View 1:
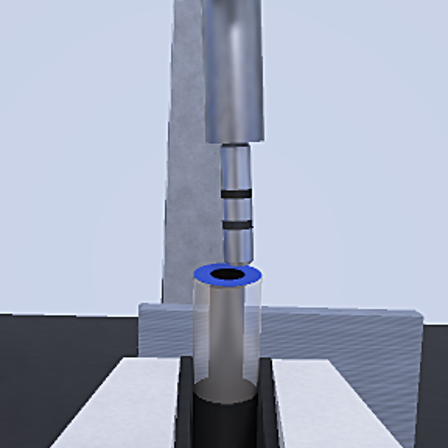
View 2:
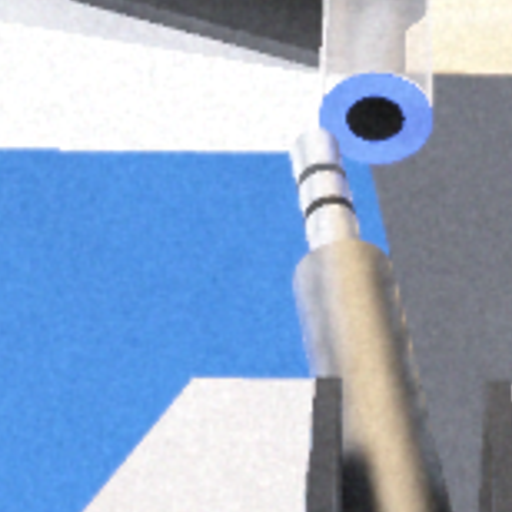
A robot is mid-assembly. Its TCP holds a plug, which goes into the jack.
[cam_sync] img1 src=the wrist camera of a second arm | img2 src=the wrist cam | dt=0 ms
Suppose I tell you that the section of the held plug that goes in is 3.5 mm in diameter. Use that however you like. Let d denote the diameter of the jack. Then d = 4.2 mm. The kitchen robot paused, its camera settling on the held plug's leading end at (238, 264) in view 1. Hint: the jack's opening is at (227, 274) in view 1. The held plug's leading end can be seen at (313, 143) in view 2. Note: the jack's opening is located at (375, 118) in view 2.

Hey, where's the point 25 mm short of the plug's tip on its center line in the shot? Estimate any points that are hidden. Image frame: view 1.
(232, 41)
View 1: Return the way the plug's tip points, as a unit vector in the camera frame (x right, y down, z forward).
[0.03, 0.99, 0.16]
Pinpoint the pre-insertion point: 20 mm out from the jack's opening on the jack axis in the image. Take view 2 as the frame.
(370, 314)
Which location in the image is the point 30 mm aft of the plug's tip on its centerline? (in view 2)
(382, 456)
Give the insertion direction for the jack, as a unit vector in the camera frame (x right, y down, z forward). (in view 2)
[0.00, -0.65, 0.76]
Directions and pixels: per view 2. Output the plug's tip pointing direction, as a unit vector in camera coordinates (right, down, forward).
[-0.17, -0.64, 0.75]
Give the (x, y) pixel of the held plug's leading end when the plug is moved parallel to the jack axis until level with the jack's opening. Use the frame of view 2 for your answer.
(314, 119)
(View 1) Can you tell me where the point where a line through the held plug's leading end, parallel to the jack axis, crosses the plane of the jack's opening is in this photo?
(238, 286)
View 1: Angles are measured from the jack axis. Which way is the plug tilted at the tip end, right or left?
Right
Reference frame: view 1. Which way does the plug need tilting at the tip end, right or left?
Left
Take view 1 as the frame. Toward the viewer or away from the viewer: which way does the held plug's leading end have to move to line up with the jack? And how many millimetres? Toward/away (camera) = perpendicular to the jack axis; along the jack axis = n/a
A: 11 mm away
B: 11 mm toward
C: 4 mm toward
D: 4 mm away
D
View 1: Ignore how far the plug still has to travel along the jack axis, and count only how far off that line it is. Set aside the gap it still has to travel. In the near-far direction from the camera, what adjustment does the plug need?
Move it farther from the camera.
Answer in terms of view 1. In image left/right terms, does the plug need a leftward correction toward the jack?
Yes
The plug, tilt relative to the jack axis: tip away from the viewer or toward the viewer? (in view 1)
Toward
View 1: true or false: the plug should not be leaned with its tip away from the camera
false
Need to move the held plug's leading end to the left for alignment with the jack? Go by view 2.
No
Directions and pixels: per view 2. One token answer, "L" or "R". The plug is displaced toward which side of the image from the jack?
L
